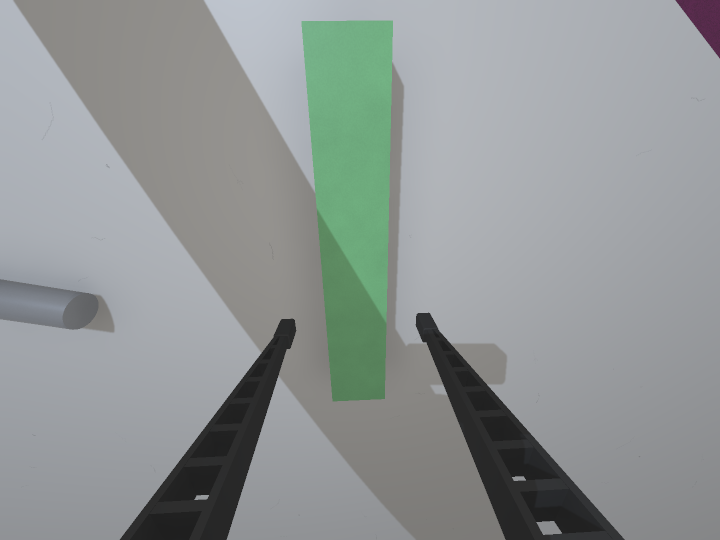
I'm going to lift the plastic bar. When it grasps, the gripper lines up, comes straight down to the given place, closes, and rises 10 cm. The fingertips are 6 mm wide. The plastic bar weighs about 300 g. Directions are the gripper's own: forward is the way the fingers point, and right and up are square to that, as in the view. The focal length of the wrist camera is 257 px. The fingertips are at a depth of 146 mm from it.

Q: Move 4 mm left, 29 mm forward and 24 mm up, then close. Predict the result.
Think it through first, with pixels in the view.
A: Open fingertips: [294, 266] and [400, 262]
Their height above the table: 38 mm
Way in: clear.
Between the pads: nothing. They close 8 mm short of it.
Answer: The fingers miss it, and close on air.

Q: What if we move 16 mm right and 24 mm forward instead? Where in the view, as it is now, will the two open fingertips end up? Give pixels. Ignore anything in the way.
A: [328, 302] and [431, 297]

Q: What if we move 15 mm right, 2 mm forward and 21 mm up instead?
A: [319, 288] and [443, 283]
